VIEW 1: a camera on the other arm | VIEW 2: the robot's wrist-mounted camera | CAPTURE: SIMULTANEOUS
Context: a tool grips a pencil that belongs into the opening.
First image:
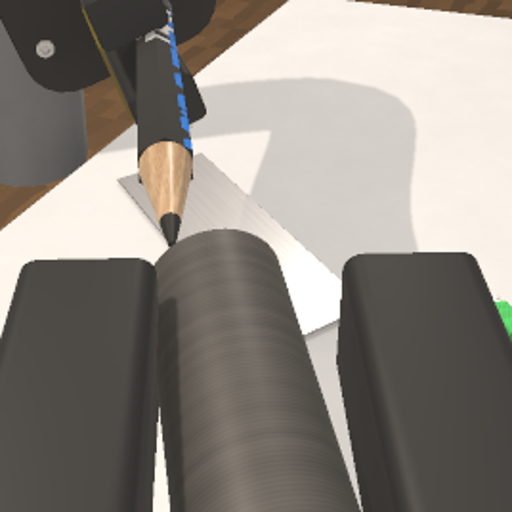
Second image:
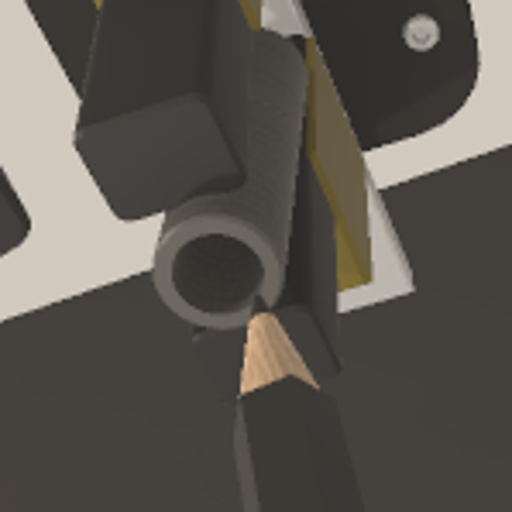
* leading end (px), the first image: x=172, y=244
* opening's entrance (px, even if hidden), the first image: x=213, y=280
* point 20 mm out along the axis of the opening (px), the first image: x=186, y=155
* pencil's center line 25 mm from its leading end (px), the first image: x=164, y=146
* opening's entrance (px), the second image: x=218, y=275
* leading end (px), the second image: x=257, y=298
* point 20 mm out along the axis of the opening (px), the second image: x=195, y=389
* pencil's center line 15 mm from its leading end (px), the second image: x=278, y=392
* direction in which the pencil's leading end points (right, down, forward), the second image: [-0.20, -0.54, 0.82]
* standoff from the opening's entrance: 12 mm
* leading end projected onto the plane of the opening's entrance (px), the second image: x=267, y=232
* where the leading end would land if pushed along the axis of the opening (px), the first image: x=186, y=332
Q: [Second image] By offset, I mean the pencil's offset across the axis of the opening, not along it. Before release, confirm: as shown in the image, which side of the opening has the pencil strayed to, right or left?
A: Right
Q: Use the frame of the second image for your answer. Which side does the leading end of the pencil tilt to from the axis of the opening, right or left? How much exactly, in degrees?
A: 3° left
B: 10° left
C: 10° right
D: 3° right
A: B
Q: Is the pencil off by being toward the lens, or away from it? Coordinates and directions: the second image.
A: Toward the lens, 6 mm.
